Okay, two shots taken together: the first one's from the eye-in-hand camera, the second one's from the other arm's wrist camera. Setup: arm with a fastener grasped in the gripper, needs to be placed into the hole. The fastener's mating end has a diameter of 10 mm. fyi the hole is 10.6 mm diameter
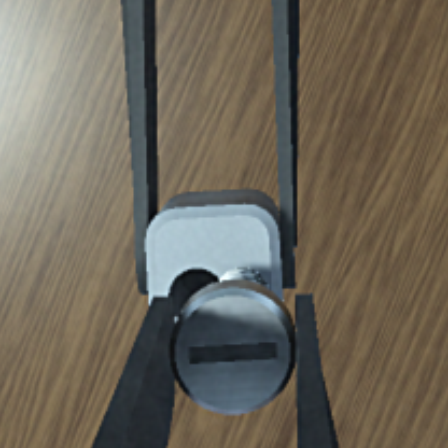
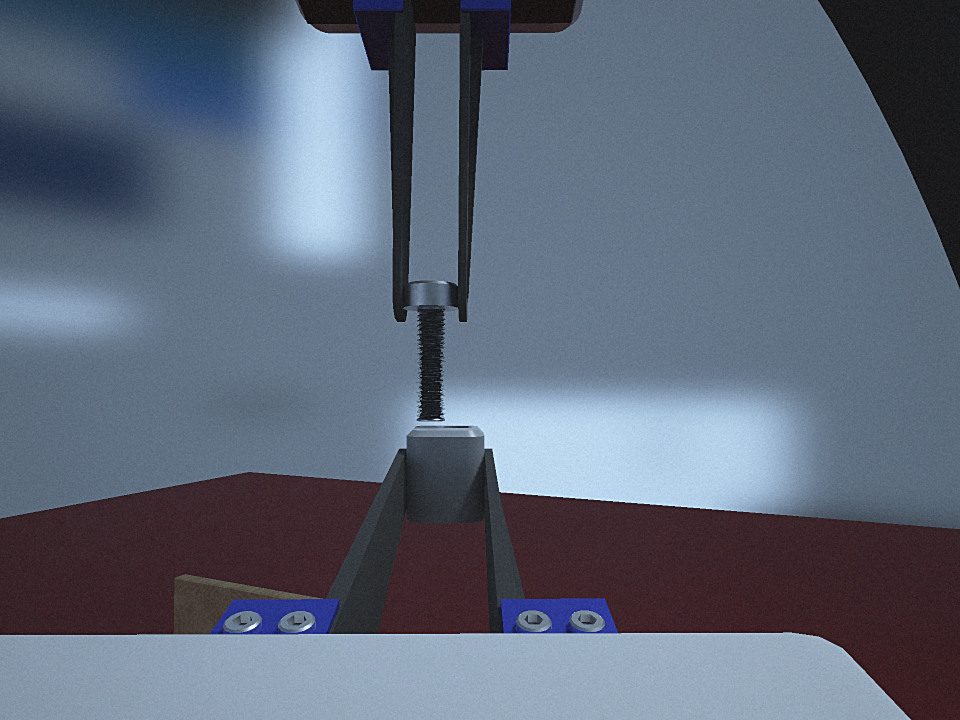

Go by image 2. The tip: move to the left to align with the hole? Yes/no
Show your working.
Tip at (430, 420), hole at (456, 426)
Gap along the axis ≈ 2.1 mm
Pushed straight in, it lands at (430, 427)
Its miss has a component of 25.5 px to the left
Scale that way ≈ 2.96 px/mm
Offset = 25.5 / 2.96 = 8.6 mm
Answer: No
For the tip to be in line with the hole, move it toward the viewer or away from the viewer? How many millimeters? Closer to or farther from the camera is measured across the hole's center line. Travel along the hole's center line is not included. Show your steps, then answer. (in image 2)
Tip at (430, 420), hole at (456, 426)
Gap along the axis ≈ 2.1 mm
Pushed straight in, it lands at (430, 427)
Its miss has a component of 0.0 px toward the viewer
Scale that way ≈ 0.23 px/mm
Offset = 0.0 / 0.23 = 0.0 mm
Answer: 0.0 mm
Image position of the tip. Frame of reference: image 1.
(242, 293)
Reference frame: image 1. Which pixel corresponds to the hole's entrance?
(196, 296)
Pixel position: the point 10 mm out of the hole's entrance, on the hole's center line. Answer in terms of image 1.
(193, 307)
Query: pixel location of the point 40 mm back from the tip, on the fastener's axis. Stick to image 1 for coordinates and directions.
(234, 343)
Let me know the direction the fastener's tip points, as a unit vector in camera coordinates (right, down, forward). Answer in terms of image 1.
[-0.03, -0.02, 1.00]
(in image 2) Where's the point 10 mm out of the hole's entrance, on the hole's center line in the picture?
(456, 397)
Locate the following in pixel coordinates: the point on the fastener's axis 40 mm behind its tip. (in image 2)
(431, 302)
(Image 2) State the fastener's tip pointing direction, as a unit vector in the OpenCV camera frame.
[0.00, 1.00, -0.02]
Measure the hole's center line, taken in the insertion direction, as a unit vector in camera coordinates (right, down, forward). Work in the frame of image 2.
[0.00, 1.00, -0.02]
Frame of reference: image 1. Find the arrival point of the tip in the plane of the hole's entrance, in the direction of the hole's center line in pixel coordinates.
(243, 291)
